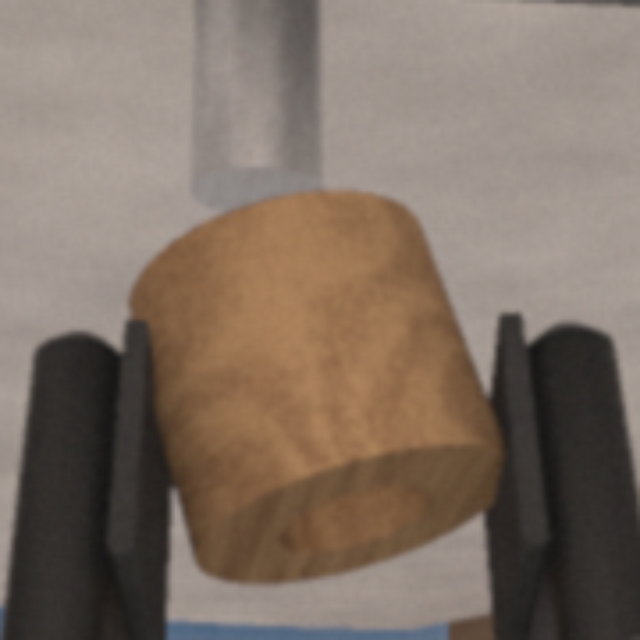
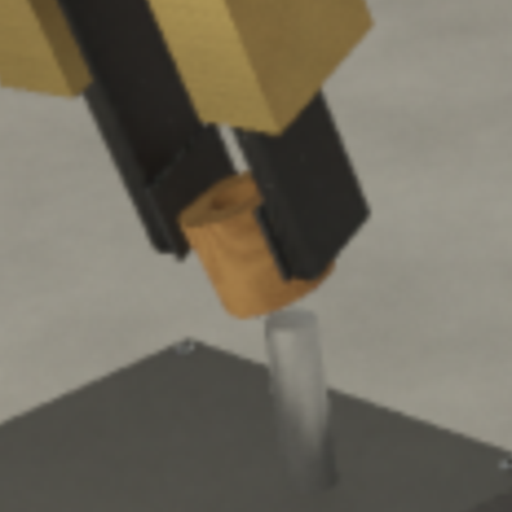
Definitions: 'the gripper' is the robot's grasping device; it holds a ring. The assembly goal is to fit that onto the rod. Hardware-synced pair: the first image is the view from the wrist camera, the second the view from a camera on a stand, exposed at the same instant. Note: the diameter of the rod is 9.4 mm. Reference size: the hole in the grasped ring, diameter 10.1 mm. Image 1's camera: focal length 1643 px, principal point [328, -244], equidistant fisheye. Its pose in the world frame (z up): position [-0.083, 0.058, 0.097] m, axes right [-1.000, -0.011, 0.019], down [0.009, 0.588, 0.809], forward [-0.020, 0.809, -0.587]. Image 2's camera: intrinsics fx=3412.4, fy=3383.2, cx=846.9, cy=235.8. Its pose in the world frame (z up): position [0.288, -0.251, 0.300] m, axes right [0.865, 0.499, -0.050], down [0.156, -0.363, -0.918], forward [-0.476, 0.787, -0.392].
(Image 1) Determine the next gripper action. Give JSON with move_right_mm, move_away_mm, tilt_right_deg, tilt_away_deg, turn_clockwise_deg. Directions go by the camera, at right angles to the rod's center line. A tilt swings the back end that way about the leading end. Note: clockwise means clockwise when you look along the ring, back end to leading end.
{"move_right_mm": -1.3, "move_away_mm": -0.2, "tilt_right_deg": -15, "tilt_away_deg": 11, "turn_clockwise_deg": 0}
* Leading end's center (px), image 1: [276, 273]
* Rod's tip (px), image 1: [257, 191]
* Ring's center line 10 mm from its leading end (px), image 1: [316, 398]
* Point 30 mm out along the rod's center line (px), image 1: [258, 617]
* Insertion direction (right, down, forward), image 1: [-0.02, -0.81, 0.59]
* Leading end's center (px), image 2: [281, 287]
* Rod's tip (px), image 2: [290, 319]
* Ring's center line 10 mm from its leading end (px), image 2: [257, 239]
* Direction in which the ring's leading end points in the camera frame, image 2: [0.36, 0.85, 0.39]
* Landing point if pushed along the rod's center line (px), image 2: [285, 317]
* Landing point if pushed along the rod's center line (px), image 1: [276, 192]
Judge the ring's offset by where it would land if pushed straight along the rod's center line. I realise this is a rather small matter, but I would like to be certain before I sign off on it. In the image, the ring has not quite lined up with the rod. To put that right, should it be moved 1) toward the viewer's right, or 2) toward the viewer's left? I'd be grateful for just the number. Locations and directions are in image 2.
1
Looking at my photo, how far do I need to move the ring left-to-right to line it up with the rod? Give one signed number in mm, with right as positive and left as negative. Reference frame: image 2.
+0.8 mm
